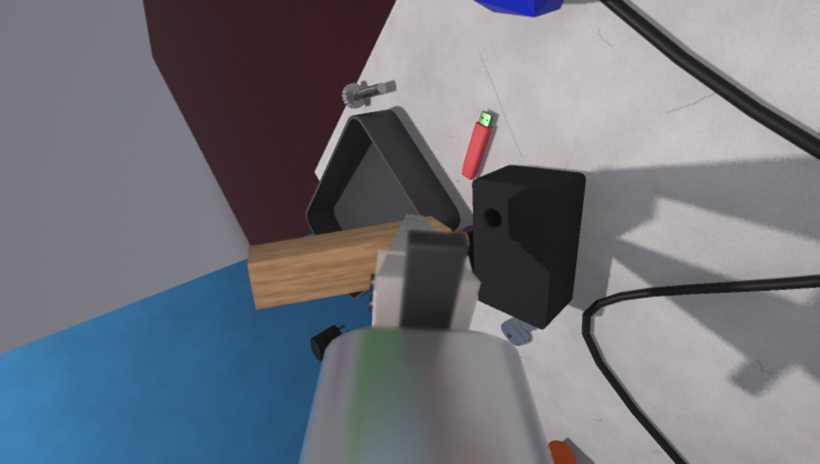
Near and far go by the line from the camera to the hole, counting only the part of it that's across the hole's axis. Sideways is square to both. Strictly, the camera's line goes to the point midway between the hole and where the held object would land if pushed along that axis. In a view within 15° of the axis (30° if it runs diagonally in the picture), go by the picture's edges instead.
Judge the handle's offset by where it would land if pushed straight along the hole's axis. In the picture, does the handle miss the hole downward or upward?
It misses downward in the picture.
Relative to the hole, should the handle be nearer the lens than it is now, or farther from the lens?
Farther
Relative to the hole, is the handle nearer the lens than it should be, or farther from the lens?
Nearer
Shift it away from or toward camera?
Away
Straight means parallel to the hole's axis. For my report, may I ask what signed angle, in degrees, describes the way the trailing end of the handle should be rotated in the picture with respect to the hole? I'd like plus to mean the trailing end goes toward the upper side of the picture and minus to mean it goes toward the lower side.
-17°
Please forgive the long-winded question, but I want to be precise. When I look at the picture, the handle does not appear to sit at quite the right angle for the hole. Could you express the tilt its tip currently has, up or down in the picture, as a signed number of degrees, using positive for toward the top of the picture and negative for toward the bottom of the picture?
-17°
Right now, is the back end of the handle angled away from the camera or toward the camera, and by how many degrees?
Away from the camera, 13 degrees
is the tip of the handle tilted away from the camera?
no
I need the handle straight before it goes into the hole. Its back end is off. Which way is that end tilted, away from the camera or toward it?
Away from the camera.
